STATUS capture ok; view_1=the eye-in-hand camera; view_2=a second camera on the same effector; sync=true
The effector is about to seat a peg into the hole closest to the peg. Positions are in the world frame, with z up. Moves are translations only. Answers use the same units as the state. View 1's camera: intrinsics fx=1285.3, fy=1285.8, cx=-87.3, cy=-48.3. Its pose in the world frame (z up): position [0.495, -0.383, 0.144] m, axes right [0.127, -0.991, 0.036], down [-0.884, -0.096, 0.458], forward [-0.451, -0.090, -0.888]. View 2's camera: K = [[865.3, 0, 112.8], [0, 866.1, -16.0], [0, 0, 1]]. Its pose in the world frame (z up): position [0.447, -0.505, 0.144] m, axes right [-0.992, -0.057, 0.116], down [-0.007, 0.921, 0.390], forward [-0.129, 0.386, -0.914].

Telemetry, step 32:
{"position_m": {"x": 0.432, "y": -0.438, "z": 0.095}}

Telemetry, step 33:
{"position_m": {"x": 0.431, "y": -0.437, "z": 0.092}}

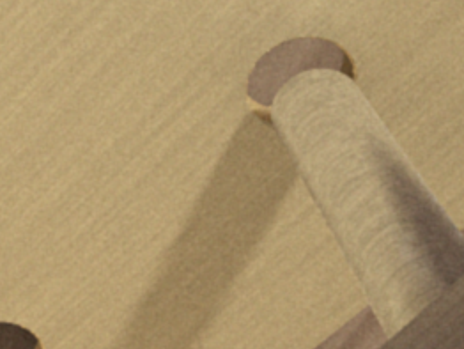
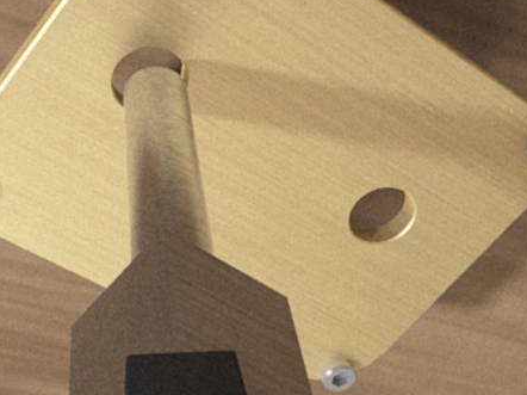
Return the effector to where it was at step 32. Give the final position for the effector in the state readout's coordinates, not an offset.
{"x": 0.432, "y": -0.438, "z": 0.095}
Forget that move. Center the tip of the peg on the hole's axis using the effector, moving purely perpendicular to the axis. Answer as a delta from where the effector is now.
{"x": 0.000, "y": 0.000, "z": 0.000}
